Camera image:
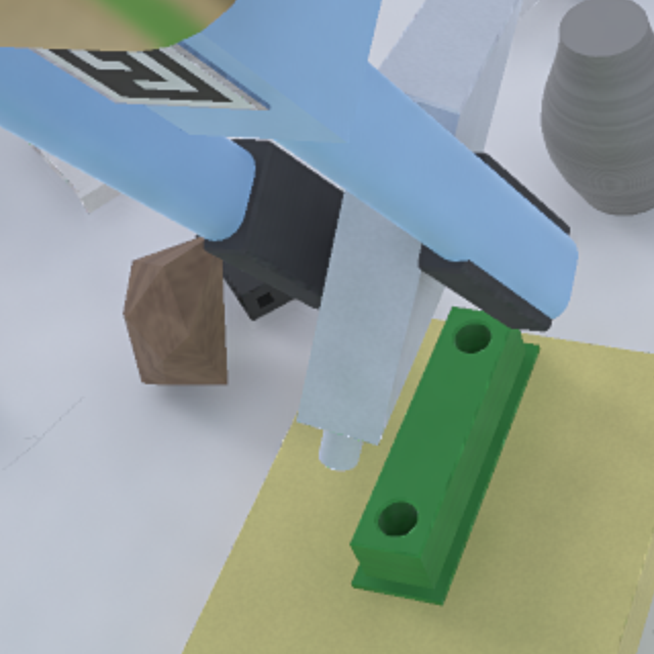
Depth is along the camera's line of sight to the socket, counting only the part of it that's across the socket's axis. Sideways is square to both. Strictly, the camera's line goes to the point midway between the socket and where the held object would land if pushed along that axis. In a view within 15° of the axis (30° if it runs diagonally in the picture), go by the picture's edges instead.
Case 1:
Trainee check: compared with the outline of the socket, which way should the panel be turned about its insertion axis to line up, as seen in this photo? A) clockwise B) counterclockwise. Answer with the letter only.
A
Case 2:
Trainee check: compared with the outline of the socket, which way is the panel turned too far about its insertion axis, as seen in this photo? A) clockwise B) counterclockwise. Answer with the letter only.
B
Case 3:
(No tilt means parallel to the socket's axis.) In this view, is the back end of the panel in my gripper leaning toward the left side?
No
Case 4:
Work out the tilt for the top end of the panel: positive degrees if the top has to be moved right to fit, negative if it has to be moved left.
-28°
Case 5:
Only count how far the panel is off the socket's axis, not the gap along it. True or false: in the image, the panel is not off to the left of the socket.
False
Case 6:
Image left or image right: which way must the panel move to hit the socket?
Image right
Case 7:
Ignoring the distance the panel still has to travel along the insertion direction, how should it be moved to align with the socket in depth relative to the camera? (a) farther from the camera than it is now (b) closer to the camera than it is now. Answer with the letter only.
a
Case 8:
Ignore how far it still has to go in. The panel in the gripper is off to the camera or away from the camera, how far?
To the camera, 2.9 mm.
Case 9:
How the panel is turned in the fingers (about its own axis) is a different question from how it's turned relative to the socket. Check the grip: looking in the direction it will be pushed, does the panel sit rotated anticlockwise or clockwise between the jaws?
It sits rotated anticlockwise between the jaws.
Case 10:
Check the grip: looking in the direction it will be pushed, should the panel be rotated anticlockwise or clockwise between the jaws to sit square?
It should be rotated clockwise between the jaws.
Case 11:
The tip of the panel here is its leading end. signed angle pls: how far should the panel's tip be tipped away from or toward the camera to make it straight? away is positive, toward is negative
+11°
